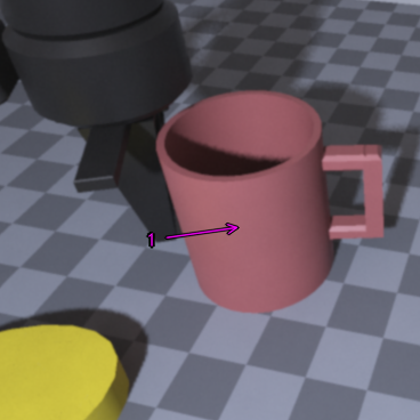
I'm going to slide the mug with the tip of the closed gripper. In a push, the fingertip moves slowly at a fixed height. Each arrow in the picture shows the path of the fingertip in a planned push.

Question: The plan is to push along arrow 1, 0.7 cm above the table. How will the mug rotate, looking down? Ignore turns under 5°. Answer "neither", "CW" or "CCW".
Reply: CW
